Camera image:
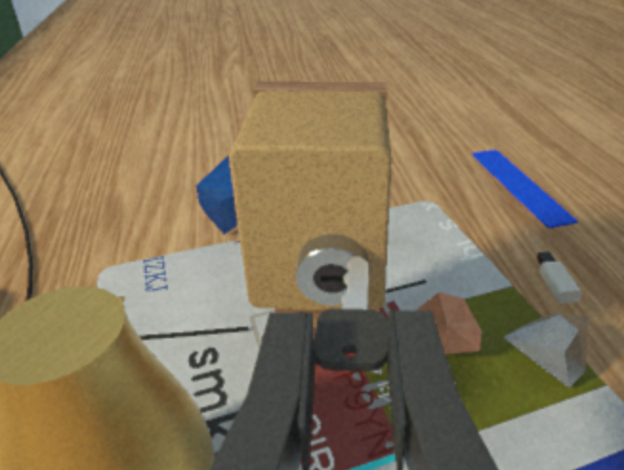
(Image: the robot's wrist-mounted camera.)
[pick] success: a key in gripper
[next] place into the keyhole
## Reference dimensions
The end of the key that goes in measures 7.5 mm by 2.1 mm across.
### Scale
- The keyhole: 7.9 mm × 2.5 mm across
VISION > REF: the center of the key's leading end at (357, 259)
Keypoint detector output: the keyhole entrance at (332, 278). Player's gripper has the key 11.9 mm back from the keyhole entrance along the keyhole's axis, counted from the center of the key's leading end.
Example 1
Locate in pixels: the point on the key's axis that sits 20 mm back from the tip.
(353, 303)
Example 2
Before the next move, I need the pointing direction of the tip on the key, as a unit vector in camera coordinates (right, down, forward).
[0.07, -0.52, 0.85]
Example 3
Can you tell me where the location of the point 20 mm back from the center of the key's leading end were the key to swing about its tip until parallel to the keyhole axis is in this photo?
(356, 303)
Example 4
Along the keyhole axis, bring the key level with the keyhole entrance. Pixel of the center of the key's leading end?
(357, 237)
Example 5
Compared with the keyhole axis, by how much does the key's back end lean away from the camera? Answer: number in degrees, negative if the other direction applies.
0
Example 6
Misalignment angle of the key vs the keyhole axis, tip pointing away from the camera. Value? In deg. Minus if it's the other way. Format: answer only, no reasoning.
0
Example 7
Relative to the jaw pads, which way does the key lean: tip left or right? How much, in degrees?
4 deg right
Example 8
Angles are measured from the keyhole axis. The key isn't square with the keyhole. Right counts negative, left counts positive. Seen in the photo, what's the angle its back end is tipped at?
2°
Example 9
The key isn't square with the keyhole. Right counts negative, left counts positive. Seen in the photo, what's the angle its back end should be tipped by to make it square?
-2°
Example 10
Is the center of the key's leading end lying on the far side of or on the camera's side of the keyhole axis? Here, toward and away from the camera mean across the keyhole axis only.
camera's side
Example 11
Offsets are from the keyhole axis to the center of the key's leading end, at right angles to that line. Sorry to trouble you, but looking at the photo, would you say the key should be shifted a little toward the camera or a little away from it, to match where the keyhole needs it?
away
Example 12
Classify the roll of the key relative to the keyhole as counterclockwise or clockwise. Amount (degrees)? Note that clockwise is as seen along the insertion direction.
Can't tell exactly from this view: somewhere between 3 deg clockwise and 25 deg counterclockwise. A closer look or another angle would help.
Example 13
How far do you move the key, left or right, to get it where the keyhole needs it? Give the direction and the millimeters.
8.1 mm left
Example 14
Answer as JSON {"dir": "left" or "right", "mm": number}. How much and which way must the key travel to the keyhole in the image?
{"dir": "left", "mm": 8.1}
